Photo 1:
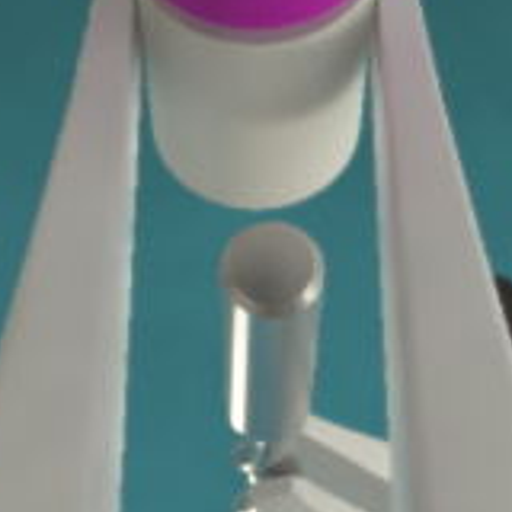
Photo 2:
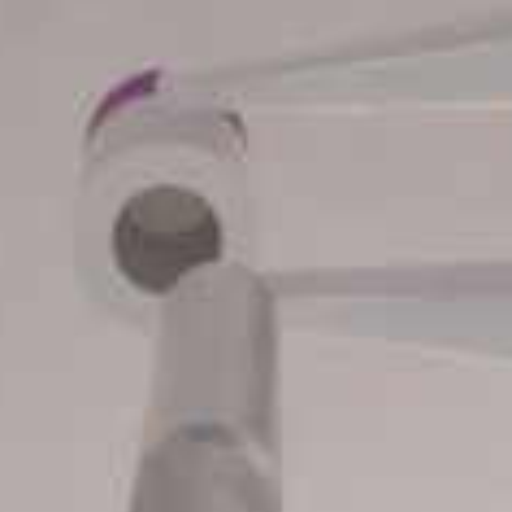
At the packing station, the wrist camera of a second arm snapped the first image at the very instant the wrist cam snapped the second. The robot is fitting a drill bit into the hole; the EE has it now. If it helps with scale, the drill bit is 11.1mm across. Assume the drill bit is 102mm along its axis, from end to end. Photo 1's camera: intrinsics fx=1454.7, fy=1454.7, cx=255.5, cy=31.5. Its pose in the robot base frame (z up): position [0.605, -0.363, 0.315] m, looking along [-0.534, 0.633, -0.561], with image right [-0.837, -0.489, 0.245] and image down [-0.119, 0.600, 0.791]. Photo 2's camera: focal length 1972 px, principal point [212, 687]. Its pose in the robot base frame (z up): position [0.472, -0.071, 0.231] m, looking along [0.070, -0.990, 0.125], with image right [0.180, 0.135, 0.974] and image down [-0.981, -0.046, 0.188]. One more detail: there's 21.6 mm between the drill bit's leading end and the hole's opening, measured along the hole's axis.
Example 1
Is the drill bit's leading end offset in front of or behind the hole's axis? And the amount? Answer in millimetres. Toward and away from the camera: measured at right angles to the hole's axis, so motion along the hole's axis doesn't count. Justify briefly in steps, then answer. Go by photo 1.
Photo 1: leading end at [272, 265], hole at [256, 117]
Photo 2: leading end at [221, 317], hole at [167, 241]
Let g be the gap along the axis, d the offset away from photo 1's camera, and s the offset to the right in photo 1
s ≈ 1.7 mm
In photo 1 it looks 15.6 mm out along the axis: 0.53 g - 0.85 d + 0.01 s = 15.6
In photo 2 it looks 5.0 mm across the axis (right is positive): -1.0 d + 0.03 s = 5.0
Solving: g = 21.5 mm, d = -4.9 mm
Answer: In front, 4.9 mm

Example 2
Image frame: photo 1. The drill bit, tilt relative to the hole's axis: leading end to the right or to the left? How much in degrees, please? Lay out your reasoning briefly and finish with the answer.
Leading end at [272, 265]
50 mm back along its center line: [268, 413]
If it were straight, that would be at [268, 431]
The difference has a component of 0.6 px to the left
At about 7.46 px/mm, that's 0.6 / 7.46 = 0.1 mm
Its rear end leans asin(0.1 / 50) = 0° that way
Answer: 0 degrees

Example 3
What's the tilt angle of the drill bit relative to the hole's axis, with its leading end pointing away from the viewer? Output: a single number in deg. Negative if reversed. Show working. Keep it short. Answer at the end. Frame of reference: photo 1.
Leading end at [272, 265]
50 mm back along its center line: [268, 413]
If it were straight, that would be at [268, 431]
The difference has a component of 18.5 px away from the viewer
At about 7.25 px/mm, that's 18.5 / 7.25 = 2.6 mm
Its rear end leans asin(2.6 / 50) = 3° that way, so its leading end points toward the viewer
Answer: -3
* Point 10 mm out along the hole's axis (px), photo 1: [256, 169]
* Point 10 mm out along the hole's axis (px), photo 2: [167, 267]
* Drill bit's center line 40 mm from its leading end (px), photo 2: [208, 472]
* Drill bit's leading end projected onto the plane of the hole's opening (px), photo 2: [215, 256]
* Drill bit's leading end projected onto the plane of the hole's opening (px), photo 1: [274, 162]

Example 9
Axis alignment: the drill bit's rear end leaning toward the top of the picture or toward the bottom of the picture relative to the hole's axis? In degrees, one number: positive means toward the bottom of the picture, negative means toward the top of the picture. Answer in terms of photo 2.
0

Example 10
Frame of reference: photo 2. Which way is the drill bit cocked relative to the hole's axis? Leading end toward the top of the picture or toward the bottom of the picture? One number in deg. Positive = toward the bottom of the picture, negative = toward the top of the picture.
0
